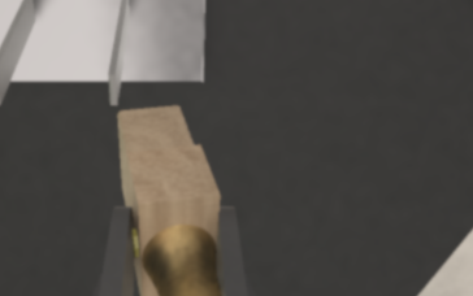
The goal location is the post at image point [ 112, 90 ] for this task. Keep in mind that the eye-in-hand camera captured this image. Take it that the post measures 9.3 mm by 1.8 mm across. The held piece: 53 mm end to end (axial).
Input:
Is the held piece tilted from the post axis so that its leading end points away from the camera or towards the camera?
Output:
Away
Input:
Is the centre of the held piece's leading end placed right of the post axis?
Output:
Yes
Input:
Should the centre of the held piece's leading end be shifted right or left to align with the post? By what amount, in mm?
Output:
Left, 10.1 mm
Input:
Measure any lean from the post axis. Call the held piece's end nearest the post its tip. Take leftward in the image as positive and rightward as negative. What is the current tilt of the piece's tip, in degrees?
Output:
10.3°
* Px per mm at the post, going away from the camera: 3.5
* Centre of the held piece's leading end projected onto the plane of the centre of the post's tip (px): [154, 81]
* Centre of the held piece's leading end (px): [150, 149]
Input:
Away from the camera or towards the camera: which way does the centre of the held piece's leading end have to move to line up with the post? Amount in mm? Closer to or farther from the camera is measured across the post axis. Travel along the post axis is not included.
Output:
Away, 3.9 mm
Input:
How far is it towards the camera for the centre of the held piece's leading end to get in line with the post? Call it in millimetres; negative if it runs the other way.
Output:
-3.9
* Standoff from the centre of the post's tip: 30.4 mm
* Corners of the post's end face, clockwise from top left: [108, 74], [114, 74], [116, 105], [110, 105]
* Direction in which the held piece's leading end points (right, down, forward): [-0.18, -0.59, 0.79]
